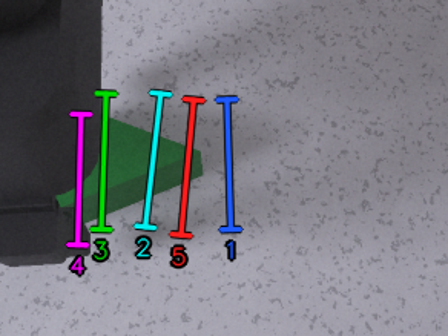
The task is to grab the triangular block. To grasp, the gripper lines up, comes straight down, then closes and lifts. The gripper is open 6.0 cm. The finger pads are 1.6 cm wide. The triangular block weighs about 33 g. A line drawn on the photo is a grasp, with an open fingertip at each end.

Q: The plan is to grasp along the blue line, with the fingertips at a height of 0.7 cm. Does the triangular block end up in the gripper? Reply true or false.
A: false
